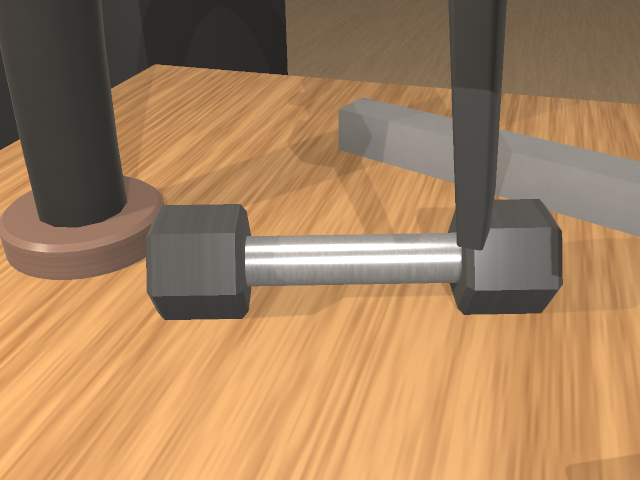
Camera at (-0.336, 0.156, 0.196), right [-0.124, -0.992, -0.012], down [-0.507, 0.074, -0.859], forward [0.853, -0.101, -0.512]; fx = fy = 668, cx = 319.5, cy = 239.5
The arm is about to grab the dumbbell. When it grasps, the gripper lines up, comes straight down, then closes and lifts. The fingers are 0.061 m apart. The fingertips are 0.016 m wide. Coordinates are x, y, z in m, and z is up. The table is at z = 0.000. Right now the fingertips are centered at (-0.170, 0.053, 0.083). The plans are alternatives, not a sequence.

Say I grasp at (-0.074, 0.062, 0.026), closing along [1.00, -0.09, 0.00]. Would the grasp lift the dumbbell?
No.

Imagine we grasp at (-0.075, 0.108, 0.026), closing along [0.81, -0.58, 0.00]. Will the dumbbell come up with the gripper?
No
